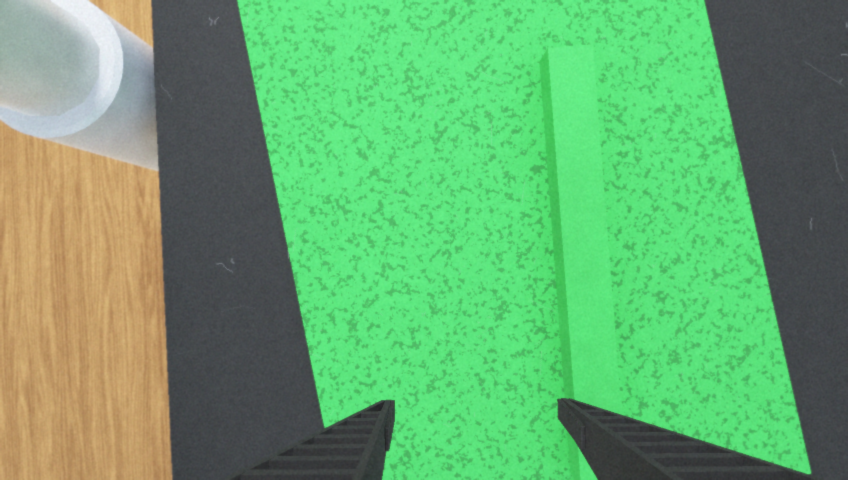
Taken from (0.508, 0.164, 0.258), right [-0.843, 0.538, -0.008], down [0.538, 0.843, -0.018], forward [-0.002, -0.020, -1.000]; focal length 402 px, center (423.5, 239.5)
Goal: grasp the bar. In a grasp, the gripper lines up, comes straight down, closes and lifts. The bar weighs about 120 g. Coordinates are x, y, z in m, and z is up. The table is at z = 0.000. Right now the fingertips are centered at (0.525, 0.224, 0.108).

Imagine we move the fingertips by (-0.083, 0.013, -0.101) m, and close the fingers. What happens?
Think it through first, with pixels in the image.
Open fingertips: (531, 290) and (628, 289)
Their height above the table: 0.007 m
Way in: clear.
The fingers overlap it by 0.012 m from their tips.
Width at the pads: 0.026 m
Once gripped, the pads press on it head-on.
Weight: about 120 g
Center of mass: (581, 263), 0.016 m horizontally from the middle of where it's gripped
The pads can hold that.
Answer: It's held firmly, and lifts cleanly.

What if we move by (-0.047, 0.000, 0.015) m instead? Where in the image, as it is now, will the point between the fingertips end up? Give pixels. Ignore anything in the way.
(599, 351)

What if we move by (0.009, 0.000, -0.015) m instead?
(452, 405)

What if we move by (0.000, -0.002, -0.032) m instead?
(465, 376)

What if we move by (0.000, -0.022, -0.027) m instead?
(441, 341)
